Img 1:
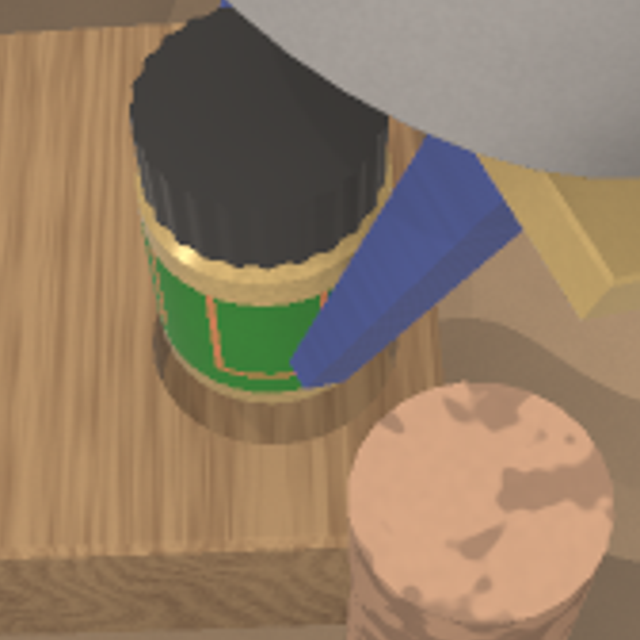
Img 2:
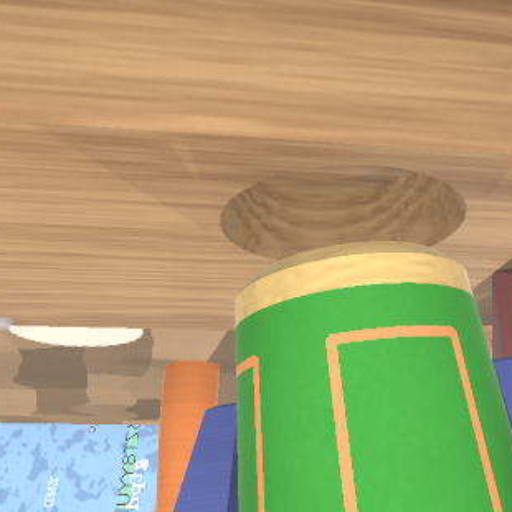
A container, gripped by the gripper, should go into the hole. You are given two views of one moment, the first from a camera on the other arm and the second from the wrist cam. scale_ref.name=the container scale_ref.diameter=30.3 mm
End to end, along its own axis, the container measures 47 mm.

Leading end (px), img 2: (348, 278)
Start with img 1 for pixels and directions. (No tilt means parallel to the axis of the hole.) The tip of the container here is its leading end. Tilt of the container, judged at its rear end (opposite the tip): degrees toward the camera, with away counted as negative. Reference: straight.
4.2°
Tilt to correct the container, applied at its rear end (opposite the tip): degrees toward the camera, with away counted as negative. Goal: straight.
-4.2°
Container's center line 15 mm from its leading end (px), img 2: (368, 415)
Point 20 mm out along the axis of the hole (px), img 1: (269, 253)
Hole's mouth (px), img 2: (342, 223)
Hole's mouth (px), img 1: (275, 336)
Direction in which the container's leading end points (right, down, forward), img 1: [-0.01, 0.41, 0.91]
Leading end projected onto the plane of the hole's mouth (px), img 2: (344, 223)
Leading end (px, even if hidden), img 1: (272, 309)
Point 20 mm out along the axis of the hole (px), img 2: (354, 390)
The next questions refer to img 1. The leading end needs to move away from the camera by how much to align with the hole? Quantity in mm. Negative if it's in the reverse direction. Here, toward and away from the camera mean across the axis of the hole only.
+0.3
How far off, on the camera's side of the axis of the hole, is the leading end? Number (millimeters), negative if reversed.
+0.3
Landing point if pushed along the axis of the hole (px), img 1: (274, 338)
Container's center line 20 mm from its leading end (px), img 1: (267, 231)
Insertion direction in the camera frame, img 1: [0.00, 0.47, 0.88]
